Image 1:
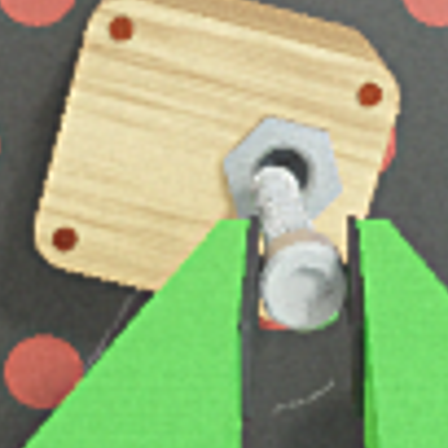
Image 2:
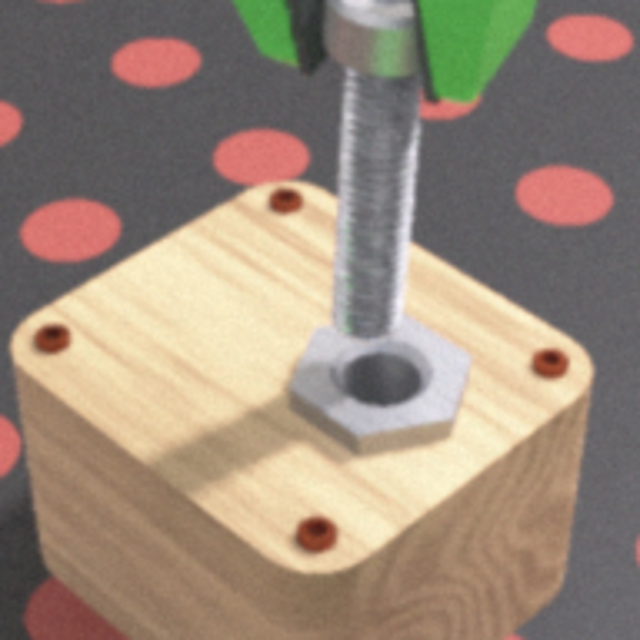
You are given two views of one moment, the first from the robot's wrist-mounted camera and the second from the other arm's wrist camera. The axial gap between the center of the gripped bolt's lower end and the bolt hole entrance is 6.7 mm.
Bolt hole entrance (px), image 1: (283, 176)
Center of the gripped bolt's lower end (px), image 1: (273, 188)
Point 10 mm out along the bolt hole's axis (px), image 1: (287, 193)
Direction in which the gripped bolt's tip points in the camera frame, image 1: [-0.13, -0.18, 0.98]
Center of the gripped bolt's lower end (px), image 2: (365, 320)
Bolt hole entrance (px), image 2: (381, 371)
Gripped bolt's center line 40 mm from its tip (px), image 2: (388, 18)
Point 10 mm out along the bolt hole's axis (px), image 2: (383, 304)
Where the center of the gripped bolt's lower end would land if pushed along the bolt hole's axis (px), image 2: (364, 366)
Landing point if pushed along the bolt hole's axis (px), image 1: (271, 176)
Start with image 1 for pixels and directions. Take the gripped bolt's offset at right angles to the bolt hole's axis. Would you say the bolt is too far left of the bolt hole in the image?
Yes
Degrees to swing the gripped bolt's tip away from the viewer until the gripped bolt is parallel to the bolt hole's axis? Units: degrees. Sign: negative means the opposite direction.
+2
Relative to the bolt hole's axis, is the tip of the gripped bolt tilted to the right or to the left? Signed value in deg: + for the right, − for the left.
-3
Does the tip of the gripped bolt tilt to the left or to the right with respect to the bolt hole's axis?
Left
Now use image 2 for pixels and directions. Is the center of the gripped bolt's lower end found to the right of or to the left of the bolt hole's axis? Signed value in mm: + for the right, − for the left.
-1.9
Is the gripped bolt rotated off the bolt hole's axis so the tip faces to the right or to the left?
Left
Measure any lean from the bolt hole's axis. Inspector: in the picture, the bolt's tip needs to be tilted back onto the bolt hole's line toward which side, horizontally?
Right
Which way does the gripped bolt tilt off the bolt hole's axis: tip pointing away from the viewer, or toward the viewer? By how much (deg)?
Away, 2°
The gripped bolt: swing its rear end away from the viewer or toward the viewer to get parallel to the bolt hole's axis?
Away
